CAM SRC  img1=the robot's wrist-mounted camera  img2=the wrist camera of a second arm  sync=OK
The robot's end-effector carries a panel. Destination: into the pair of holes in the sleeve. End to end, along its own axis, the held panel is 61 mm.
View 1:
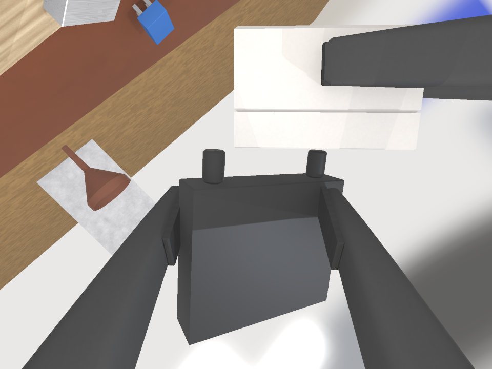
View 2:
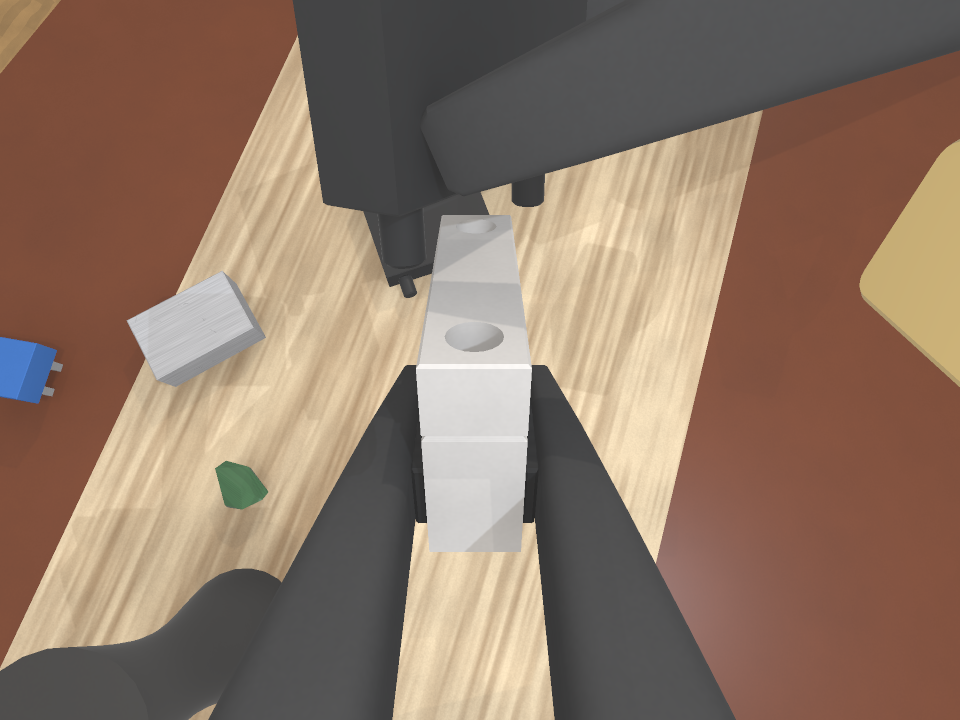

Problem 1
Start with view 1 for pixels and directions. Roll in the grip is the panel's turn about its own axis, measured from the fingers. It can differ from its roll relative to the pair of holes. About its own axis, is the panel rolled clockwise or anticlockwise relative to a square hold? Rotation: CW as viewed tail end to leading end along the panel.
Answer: clockwise
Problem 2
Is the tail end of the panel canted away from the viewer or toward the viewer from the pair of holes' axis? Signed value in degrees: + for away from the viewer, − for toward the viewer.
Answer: 1
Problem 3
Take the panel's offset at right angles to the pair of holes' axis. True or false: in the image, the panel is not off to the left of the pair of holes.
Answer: False
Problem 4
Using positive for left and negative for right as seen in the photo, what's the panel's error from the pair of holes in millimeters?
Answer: +15.7 mm
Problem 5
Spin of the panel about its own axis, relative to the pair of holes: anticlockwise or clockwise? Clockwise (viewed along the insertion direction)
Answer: clockwise
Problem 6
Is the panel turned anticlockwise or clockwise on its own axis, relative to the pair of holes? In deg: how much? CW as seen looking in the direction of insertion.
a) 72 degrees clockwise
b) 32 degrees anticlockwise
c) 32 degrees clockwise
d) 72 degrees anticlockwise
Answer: c
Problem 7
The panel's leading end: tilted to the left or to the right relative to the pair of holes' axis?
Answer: right
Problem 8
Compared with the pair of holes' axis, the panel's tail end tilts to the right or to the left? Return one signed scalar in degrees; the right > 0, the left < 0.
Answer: -4
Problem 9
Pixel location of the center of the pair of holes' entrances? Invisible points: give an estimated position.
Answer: [319, 147]
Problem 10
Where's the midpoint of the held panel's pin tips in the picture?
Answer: [271, 150]
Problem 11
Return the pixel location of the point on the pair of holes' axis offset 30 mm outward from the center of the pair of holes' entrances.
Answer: [314, 232]
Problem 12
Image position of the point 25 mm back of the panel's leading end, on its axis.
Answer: [265, 220]
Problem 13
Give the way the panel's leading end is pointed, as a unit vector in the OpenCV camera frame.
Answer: [0.07, -0.97, -0.23]
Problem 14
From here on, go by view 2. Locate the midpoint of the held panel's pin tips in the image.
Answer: [475, 228]
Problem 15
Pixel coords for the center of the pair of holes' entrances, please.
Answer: [475, 270]
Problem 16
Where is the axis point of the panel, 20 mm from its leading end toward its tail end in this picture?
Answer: [472, 109]
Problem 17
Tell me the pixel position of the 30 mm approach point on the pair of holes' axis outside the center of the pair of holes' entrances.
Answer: [474, 61]
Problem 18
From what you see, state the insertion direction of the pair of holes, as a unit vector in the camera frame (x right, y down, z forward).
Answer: [0.00, 0.84, 0.55]
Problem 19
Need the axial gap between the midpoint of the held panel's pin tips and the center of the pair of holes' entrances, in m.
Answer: 0.0013 m
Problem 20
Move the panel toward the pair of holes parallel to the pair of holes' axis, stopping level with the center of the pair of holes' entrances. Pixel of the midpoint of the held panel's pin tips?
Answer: [475, 235]
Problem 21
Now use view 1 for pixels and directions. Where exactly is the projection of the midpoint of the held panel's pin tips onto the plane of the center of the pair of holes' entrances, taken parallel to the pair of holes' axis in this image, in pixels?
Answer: [271, 146]
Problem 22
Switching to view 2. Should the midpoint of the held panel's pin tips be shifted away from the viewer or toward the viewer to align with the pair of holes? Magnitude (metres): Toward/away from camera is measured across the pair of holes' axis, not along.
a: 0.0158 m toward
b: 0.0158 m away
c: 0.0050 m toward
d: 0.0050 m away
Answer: a
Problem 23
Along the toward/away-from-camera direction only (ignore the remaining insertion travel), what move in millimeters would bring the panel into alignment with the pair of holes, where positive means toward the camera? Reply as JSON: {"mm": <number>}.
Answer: {"mm": 15.8}
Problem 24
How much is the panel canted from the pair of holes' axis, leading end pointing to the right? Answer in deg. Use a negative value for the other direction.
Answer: 1
